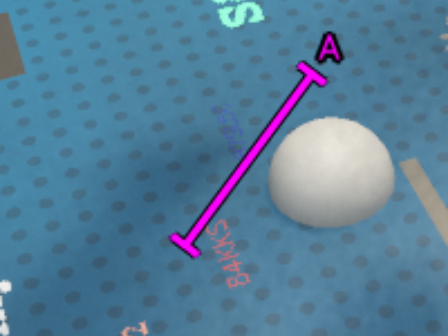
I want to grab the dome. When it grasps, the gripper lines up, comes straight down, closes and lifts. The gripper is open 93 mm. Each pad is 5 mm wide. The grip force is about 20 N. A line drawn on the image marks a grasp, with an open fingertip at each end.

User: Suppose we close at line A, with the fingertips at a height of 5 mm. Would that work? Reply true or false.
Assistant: false
